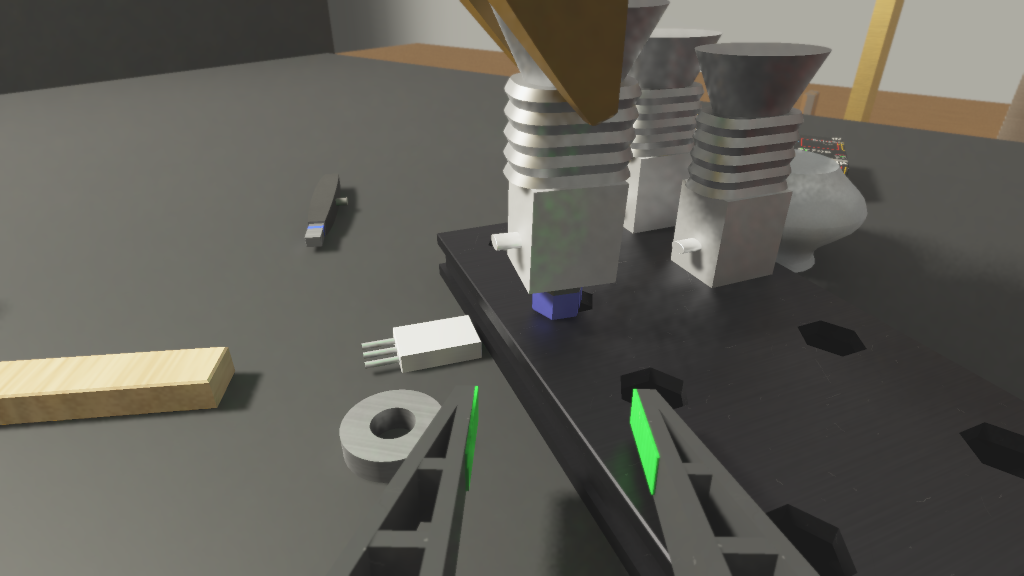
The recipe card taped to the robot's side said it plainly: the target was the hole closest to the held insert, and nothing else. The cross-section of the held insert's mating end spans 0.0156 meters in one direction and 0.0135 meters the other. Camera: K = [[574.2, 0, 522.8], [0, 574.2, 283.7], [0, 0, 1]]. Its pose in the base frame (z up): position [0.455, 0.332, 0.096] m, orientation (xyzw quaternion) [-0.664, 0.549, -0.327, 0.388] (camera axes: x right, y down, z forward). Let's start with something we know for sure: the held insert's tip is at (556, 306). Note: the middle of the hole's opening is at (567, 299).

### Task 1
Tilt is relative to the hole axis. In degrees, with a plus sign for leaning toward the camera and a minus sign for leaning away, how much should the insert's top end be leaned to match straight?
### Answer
-3°
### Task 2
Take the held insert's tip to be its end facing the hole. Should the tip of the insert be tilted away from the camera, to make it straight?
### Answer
No
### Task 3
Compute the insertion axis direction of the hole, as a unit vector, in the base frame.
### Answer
[0.00, 0.00, -1.00]
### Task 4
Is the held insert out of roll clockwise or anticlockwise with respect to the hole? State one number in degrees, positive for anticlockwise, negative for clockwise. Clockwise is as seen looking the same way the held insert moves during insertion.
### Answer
-6
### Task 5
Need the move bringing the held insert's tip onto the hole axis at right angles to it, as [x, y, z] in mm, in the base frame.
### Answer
[5.2, -2.5, 0.0]
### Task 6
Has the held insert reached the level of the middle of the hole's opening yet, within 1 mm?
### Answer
Yes
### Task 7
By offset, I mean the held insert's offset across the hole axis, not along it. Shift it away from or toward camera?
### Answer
Away
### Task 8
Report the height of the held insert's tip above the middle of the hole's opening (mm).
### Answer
0.6 mm
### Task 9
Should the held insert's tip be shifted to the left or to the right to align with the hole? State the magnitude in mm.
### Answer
Right, 3.1 mm
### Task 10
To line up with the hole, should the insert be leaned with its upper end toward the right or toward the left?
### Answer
Its upper end should be leaned toward the left.
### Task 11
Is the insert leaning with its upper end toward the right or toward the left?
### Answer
Its upper end is leaning toward the right.
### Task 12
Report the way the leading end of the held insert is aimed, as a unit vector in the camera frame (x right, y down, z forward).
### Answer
[-0.03, 0.84, 0.54]
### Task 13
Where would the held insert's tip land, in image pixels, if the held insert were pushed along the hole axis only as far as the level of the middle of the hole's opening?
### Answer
(556, 307)
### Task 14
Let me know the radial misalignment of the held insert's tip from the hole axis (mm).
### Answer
5.8 mm
